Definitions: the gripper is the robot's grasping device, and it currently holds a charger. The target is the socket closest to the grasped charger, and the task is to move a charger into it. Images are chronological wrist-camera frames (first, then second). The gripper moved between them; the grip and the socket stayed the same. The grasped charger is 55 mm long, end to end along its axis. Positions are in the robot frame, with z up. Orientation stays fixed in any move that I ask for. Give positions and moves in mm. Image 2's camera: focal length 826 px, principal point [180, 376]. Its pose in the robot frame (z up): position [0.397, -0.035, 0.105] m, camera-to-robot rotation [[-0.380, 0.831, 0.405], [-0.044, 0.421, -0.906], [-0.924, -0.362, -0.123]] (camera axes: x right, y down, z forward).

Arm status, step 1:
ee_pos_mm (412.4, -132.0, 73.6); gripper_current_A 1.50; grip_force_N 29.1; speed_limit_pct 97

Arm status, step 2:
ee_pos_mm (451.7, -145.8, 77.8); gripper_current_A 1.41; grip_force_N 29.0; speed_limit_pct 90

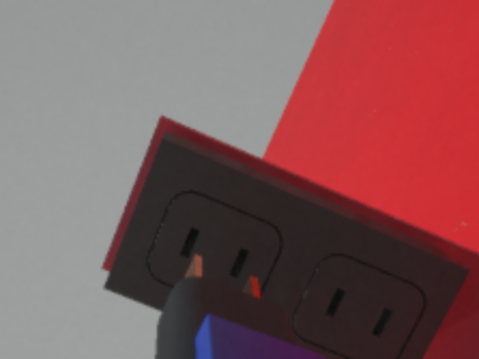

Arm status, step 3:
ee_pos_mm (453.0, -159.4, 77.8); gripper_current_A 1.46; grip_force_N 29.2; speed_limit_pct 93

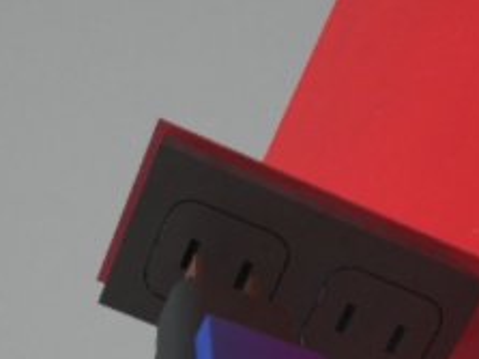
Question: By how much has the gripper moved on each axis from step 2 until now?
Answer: (1.3, -13.6, 0.0)

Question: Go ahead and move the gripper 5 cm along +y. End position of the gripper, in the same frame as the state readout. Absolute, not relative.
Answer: (453.0, -109.4, 77.8)
